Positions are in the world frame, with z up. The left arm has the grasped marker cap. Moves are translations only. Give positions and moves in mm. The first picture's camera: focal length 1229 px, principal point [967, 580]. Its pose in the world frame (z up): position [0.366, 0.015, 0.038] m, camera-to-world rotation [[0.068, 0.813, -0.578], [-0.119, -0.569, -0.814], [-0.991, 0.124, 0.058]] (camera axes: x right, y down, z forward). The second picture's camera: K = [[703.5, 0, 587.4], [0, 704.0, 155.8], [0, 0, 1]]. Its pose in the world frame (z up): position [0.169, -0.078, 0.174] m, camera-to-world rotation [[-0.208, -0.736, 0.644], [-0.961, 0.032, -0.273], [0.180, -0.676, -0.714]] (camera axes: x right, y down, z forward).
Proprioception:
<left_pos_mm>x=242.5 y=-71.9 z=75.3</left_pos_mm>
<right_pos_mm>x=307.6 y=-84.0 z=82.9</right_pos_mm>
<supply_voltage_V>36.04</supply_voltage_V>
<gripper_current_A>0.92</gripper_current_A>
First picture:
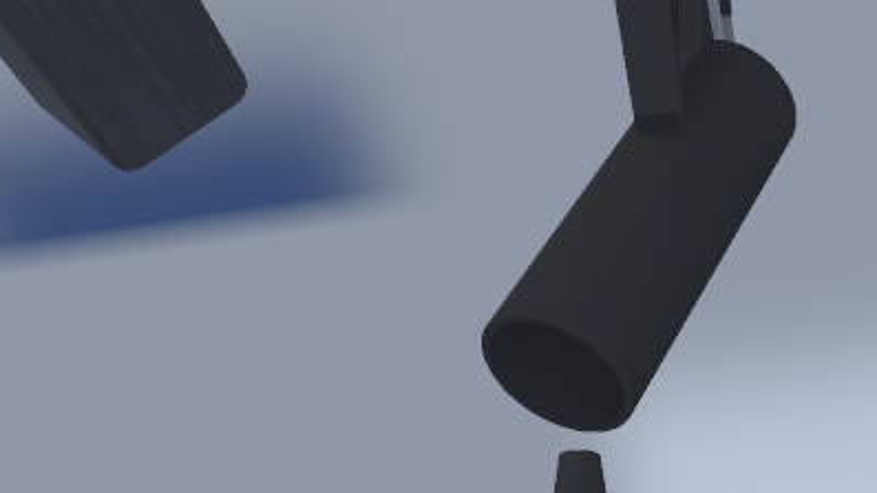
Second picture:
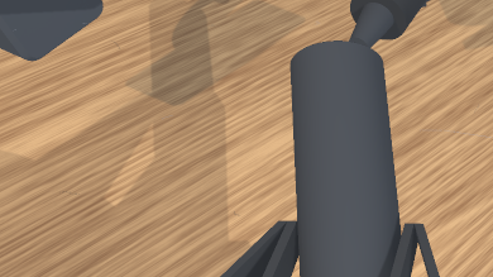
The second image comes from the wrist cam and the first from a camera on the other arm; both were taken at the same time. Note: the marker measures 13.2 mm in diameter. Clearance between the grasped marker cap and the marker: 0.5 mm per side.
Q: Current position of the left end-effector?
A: x=242.5 y=-71.9 z=75.3

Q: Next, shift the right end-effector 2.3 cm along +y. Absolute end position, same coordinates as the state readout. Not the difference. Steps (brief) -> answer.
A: Now at x=307.6 y=-84.0 z=82.9
Move by x=0.0 y=23.0 z=0.0
x: 307.6 + 0.0 = 307.6
y: -84.0 + 23.0 = -61.0
z: 82.9 + 0.0 = 82.9
Answer: x=307.6 y=-61.0 z=82.9
